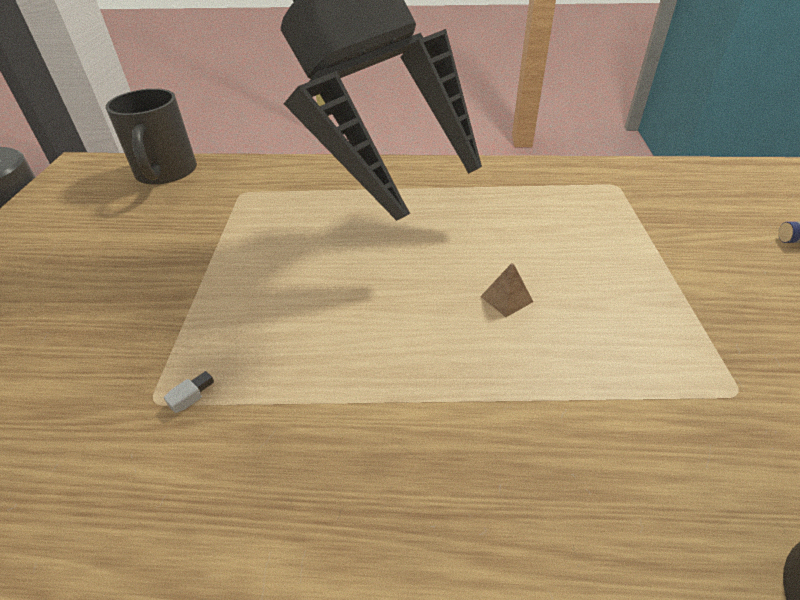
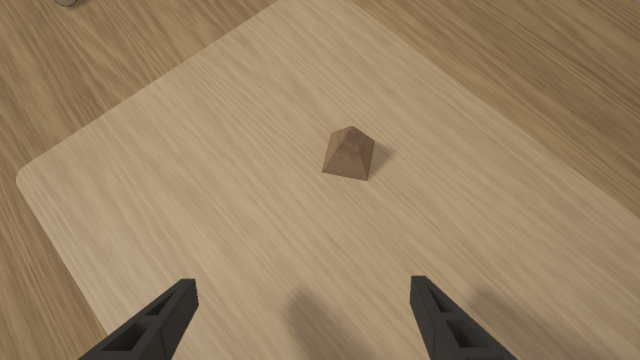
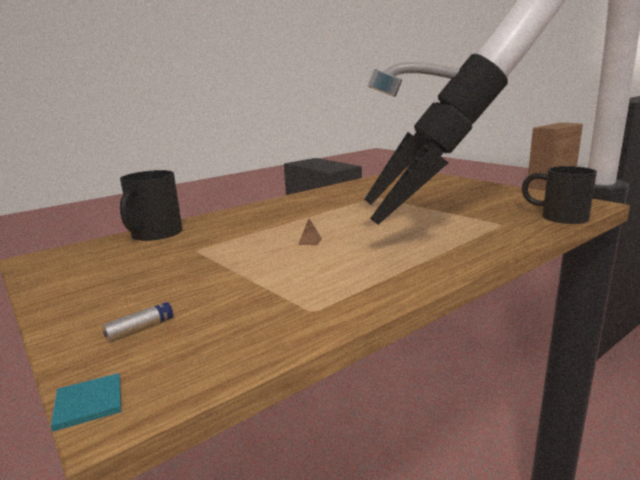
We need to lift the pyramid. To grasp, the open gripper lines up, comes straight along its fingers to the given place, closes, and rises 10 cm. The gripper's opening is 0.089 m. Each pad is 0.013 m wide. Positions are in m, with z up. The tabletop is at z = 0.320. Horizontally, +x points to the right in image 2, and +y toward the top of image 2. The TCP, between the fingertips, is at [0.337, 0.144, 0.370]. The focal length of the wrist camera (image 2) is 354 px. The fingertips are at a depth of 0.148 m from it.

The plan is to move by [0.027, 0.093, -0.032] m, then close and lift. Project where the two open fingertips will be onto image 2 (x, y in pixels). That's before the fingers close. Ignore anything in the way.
[279, 135] and [428, 132]

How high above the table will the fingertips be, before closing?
0.018 m

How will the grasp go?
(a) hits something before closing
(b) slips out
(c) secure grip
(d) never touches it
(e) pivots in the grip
c
